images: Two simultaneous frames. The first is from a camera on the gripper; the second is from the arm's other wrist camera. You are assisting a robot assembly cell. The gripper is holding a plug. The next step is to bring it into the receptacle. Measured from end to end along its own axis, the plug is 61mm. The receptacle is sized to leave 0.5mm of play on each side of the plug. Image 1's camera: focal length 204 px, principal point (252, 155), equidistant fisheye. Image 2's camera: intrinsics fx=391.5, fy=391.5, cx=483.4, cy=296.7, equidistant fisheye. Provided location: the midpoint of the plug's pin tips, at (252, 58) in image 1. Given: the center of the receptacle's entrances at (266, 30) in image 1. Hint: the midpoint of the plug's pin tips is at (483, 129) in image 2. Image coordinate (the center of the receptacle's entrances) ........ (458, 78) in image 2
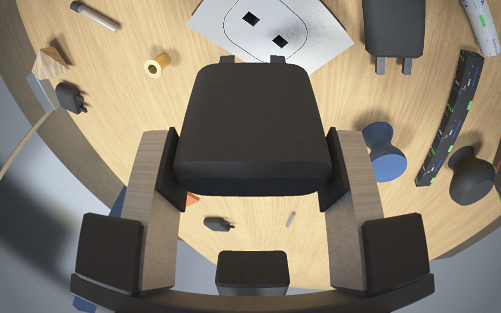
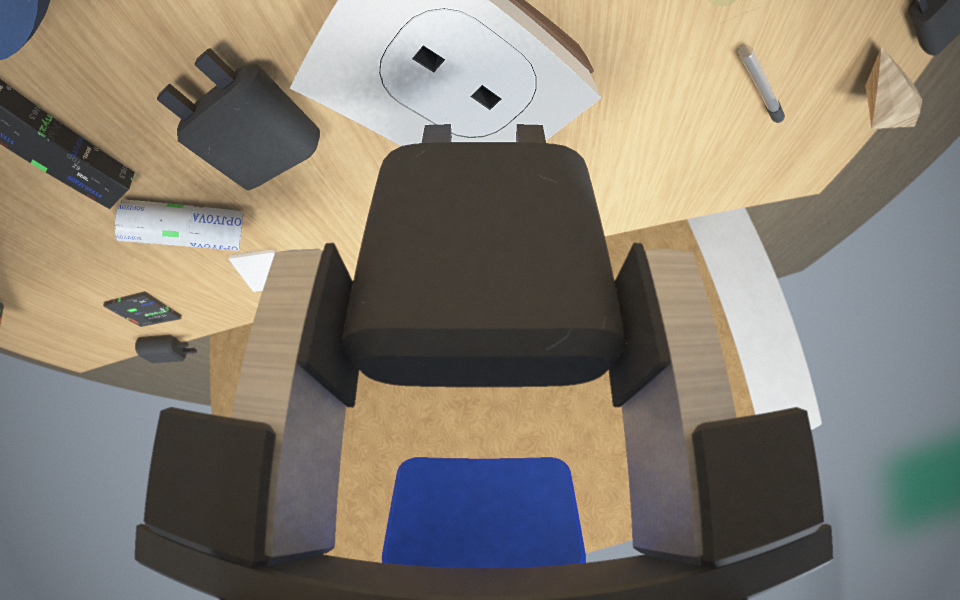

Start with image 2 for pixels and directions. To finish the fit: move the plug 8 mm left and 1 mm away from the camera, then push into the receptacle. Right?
Not yet. Turn the plug 40° clockwise, as seen from its back end. Then make that move, and push it straight in.
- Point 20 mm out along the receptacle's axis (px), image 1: (268, 46)
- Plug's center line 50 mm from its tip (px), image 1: (252, 153)
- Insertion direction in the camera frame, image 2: [0.00, -0.86, 0.51]
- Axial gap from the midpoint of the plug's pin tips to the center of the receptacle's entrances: 29 mm
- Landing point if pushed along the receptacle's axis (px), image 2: (483, 75)
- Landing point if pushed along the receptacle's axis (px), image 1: (252, 31)
